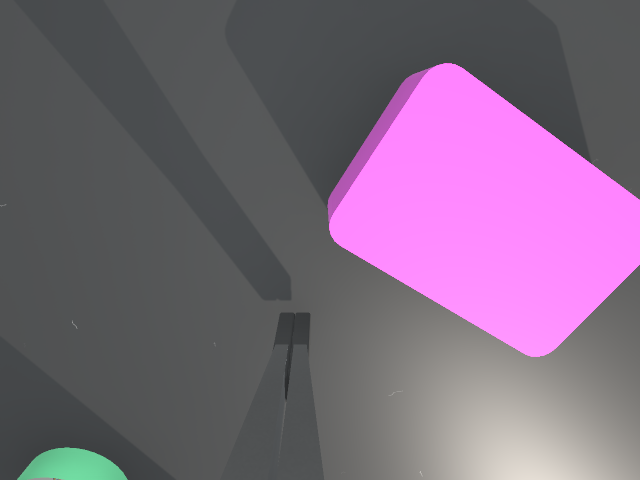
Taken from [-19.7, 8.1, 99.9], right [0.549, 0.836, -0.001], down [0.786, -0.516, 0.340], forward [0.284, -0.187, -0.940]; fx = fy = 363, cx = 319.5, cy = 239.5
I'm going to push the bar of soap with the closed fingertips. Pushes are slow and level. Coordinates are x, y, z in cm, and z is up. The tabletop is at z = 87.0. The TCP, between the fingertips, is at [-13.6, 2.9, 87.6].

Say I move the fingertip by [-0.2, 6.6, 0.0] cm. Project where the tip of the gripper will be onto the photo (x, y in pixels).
[444, 231]

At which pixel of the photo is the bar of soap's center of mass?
[479, 218]

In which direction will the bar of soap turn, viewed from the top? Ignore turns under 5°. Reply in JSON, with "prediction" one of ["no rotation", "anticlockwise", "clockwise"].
{"prediction": "no rotation"}
